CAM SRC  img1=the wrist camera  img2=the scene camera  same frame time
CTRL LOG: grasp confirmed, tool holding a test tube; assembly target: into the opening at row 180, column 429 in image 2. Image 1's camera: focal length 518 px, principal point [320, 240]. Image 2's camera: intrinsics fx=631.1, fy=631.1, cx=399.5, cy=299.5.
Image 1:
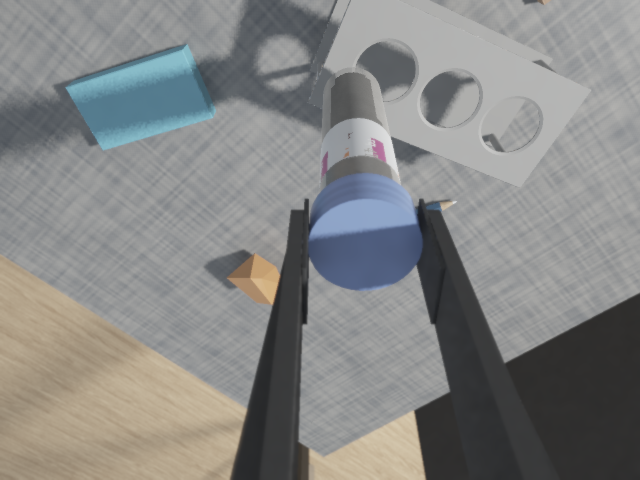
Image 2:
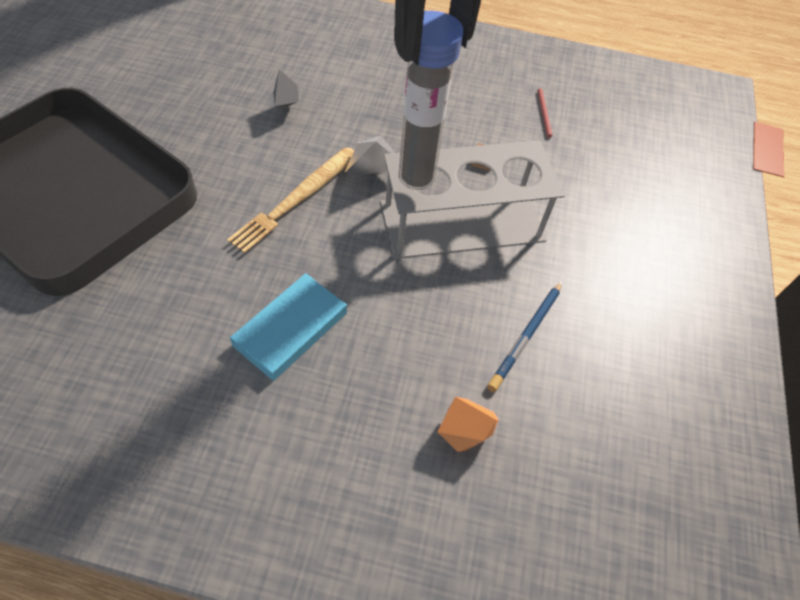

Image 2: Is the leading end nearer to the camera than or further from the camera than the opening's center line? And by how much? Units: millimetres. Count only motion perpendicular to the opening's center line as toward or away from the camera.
15 mm nearer
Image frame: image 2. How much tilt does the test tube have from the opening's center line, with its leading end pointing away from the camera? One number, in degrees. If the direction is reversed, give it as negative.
1
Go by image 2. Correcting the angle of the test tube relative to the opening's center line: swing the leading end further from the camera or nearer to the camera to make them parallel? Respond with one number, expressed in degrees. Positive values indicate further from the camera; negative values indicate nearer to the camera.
-1
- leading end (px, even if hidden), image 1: [351, 95]
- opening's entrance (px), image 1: [385, 73]
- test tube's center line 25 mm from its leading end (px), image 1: [353, 116]
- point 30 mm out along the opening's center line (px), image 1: [391, 94]
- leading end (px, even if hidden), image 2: [416, 176]
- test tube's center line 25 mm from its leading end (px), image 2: [419, 151]
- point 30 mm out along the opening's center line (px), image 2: [434, 151]
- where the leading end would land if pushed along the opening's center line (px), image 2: [414, 192]
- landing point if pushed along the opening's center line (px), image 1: [350, 83]
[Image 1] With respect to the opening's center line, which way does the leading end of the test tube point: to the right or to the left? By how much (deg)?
1 degree right
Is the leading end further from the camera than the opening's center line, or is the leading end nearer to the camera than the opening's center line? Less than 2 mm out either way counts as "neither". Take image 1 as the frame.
neither
